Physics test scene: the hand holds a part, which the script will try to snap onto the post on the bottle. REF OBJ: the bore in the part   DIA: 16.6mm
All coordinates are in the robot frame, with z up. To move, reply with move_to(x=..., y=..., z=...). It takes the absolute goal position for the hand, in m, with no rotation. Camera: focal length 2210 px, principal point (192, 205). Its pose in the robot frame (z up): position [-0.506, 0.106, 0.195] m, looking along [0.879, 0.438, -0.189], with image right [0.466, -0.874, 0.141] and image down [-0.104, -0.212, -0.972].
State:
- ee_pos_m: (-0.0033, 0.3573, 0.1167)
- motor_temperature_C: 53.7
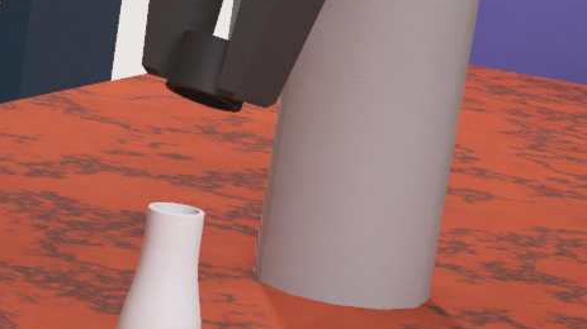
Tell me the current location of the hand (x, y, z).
(-0.0033, 0.3573, 0.1167)
